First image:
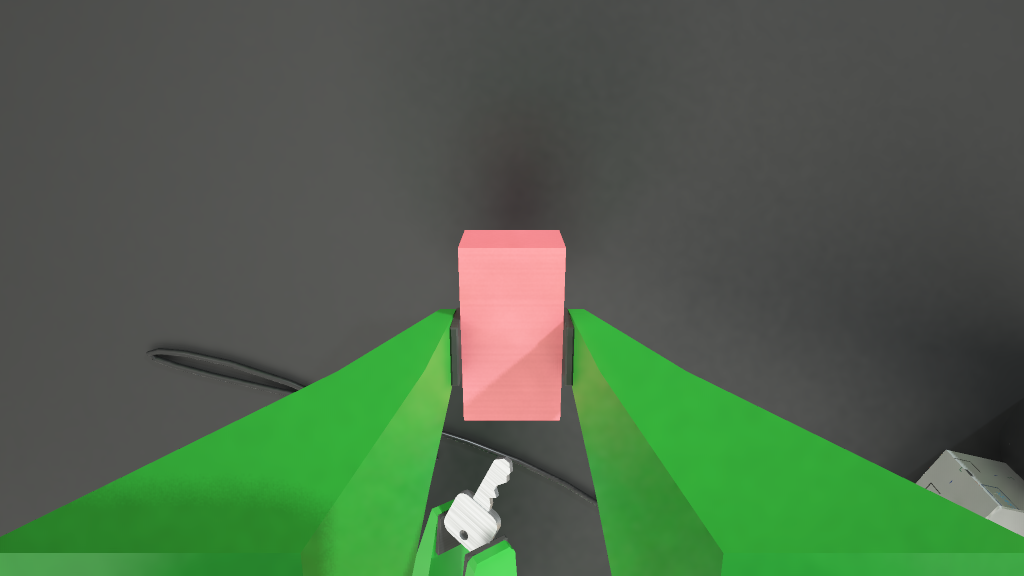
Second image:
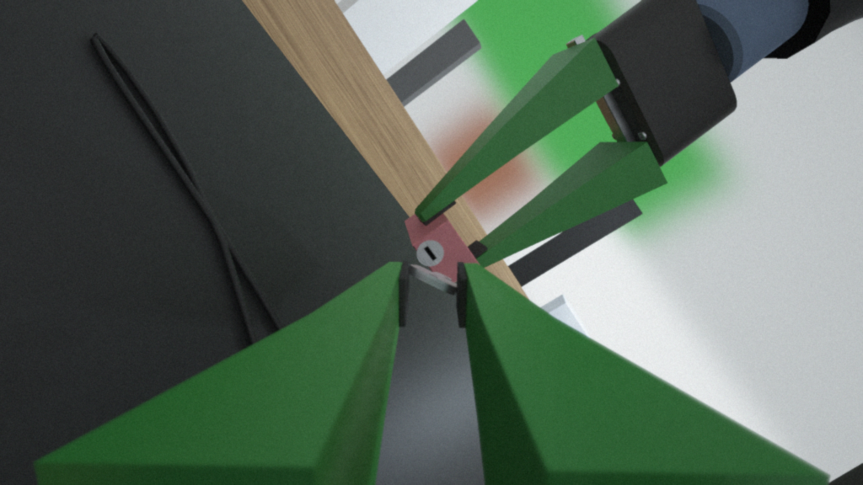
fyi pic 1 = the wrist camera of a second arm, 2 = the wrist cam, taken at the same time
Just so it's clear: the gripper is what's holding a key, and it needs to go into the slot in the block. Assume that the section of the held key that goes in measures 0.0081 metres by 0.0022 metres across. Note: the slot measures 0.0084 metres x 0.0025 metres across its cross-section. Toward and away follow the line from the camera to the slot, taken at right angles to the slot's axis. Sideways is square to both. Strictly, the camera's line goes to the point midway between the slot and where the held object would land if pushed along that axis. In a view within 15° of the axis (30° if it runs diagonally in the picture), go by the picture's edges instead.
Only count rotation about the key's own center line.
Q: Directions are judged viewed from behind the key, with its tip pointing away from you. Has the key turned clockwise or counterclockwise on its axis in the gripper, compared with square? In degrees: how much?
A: 25 deg clockwise

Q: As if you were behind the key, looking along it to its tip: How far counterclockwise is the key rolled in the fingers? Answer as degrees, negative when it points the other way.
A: -25

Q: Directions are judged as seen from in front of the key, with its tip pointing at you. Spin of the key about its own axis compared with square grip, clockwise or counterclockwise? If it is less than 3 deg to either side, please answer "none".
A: Counterclockwise

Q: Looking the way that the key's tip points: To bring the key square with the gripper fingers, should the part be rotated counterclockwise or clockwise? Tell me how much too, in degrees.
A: 25 deg counterclockwise
